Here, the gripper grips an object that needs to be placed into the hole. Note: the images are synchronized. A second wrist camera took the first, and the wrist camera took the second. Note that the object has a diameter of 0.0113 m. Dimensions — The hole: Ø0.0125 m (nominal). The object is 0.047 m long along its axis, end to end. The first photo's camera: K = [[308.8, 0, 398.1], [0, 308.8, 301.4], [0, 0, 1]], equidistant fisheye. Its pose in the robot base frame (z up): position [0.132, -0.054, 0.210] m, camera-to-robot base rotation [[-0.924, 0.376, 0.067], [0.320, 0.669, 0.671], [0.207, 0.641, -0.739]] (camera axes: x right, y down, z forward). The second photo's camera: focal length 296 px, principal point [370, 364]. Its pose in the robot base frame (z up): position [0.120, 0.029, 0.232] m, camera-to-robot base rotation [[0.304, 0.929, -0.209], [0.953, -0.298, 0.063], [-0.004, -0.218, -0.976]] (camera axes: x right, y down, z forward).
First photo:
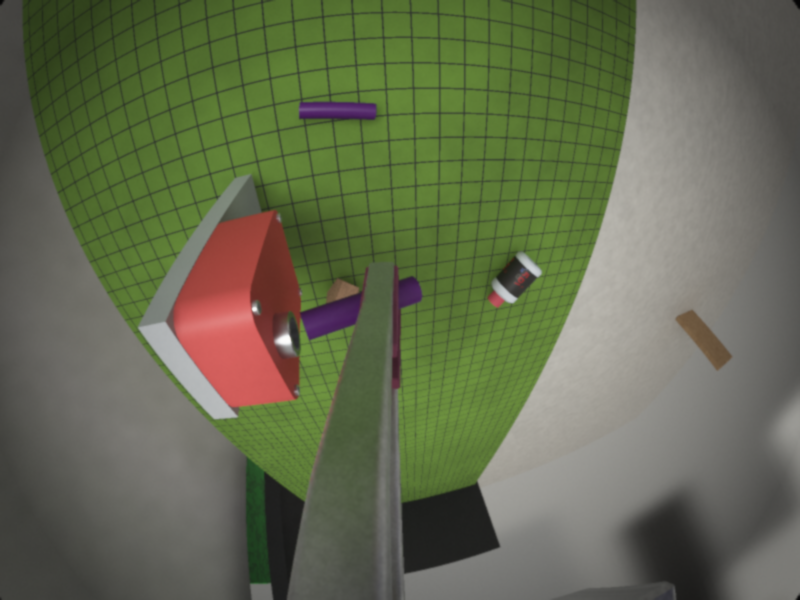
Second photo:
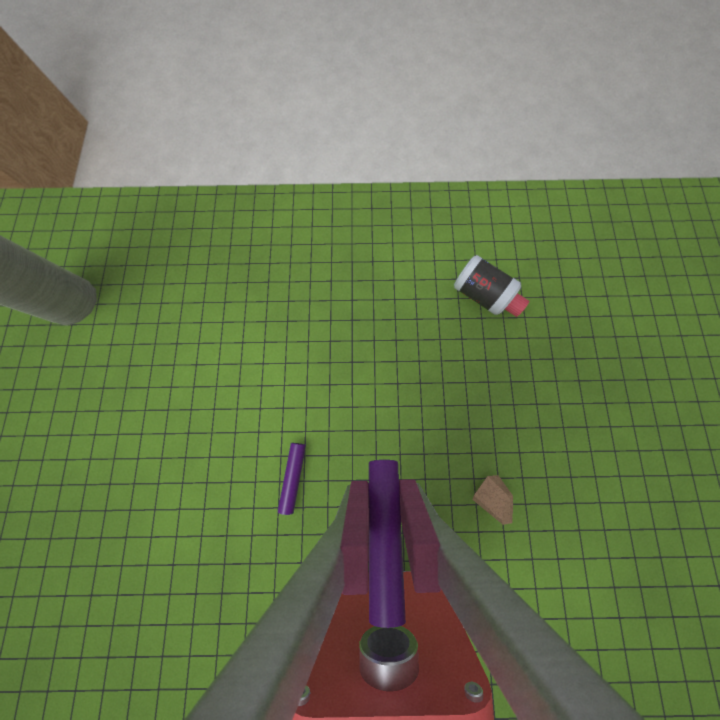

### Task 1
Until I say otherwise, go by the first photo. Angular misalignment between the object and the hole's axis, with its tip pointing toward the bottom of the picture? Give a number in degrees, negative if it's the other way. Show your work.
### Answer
Tip at [304, 326]
30 mm back along its center line: [377, 301]
If it were straight, that would be at [382, 313]
The difference has a component of 12.2 px toward the top of the picture
At about 2.6 px/mm, that's 12.2 / 2.6 = 4.7 mm
Its tail end leans asin(4.7 / 30) = 9° that way, so its tip points toward the bottom of the picture
So: 9
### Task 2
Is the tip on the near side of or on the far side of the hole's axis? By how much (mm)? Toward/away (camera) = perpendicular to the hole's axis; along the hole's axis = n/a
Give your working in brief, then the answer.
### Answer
The first photo: tip at [304, 326], hole at [295, 333]
The second photo: tip at [387, 621], hole at [388, 641]
Let g be the gap along the axis, d the offset away from the first photo's camera, and s the offset downward in the first photo
s ≈ -2.0 mm
In the first photo it looks 3.9 mm out along the axis: 0.98 g + 0.22 d = 3.9
In the second photo it looks -0.1 mm across the axis (right is positive): 0.67 d + 0.74 s = -0.1
Solving: g = 3.5 mm, d = 2.1 mm
So: 2.1 mm to the far side
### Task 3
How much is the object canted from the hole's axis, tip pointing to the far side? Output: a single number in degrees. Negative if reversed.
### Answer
-10
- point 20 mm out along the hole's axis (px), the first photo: [347, 324]
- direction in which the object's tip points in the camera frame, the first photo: [-0.90, 0.31, -0.30]
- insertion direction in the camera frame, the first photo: [-0.98, 0.17, -0.13]
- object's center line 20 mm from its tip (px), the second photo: [385, 545]
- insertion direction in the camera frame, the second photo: [0.02, 0.98, -0.22]
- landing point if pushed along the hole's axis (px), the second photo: [387, 634]
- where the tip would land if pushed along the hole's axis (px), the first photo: [295, 328]
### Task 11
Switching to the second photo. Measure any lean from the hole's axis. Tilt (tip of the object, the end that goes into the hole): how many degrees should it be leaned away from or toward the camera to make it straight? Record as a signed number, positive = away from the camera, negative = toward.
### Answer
14°
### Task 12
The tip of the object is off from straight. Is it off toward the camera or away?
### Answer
toward
